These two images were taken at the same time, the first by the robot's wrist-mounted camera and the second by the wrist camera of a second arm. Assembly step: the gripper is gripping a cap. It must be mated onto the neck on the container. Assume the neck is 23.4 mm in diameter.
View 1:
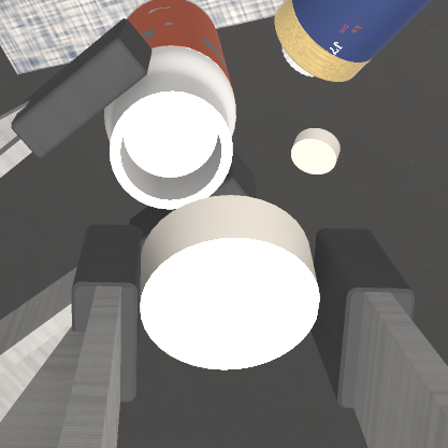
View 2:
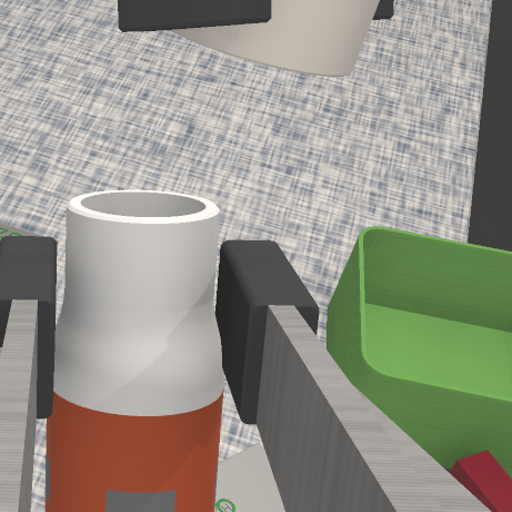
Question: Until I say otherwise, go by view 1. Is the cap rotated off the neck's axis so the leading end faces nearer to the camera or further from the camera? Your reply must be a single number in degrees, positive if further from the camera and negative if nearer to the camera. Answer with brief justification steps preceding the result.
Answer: If it were straight, the cap would be seen about 25° from end-on
It's seen about 40° from end-on
Its rear end leans 40 - 25 = 15° further from the camera, so its leading end points nearer to the camera
Final answer: -15

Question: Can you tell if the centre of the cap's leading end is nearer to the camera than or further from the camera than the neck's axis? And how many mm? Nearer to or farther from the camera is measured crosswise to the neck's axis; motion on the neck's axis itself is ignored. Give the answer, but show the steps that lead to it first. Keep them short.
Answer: View 1: leading end at (224, 262), neck at (170, 152)
View 2: leading end at (253, 44), neck at (142, 203)
Let g be the gap along the axis, d the offset away from view 1's camera, and s the offset to the right in view 1
s ≈ 7.8 mm
In view 1 it looks 19.0 mm out along the axis: 0.31 g + 0.95 d - 0.07 s = 19.0
In view 2 it looks 23.6 mm out along the axis: 0.98 g - 0.09 d + 0.18 s = 23.6
Solving: g = 23.8 mm, d = 12.8 mm
Final answer: 12.8 mm further

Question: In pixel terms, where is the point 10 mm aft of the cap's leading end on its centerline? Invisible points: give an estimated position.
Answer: (228, 302)

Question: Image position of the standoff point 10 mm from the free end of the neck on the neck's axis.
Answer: (171, 169)

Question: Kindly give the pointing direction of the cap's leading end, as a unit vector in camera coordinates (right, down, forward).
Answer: [0.03, -0.64, 0.77]

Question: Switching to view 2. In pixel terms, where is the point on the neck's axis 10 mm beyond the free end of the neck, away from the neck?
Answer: (145, 138)

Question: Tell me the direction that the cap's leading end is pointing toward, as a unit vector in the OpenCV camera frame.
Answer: [-0.22, 0.87, 0.44]

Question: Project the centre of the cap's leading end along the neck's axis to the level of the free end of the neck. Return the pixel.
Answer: (241, 206)

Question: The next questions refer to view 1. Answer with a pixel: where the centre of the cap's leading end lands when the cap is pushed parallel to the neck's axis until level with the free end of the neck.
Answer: (217, 211)
